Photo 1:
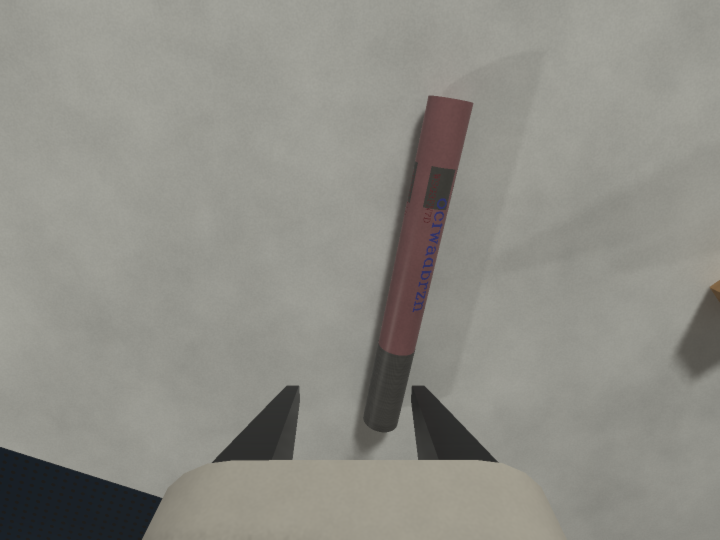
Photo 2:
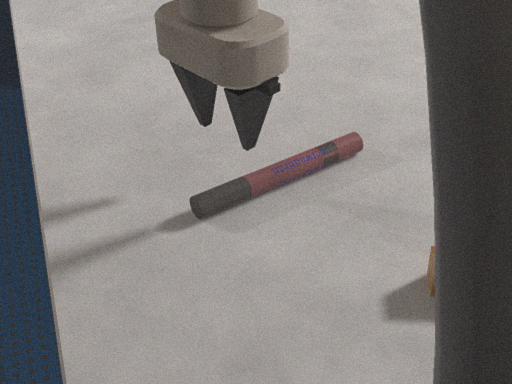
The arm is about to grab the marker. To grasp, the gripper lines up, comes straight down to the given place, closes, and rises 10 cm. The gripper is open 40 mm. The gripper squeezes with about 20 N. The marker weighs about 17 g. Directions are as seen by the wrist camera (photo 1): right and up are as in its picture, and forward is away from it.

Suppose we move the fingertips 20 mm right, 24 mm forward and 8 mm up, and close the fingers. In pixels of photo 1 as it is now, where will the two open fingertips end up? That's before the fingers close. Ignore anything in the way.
(356, 356) and (452, 356)

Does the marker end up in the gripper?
No

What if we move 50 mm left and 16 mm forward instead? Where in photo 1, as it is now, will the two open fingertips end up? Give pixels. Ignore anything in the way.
(178, 380) and (279, 381)

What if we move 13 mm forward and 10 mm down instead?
(304, 408) and (407, 408)

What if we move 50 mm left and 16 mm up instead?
(160, 348) and (272, 348)

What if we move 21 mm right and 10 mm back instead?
(357, 401) and (477, 401)

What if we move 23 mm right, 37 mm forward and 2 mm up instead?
(363, 365) and (453, 365)

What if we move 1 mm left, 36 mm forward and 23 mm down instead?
(308, 422) and (399, 422)
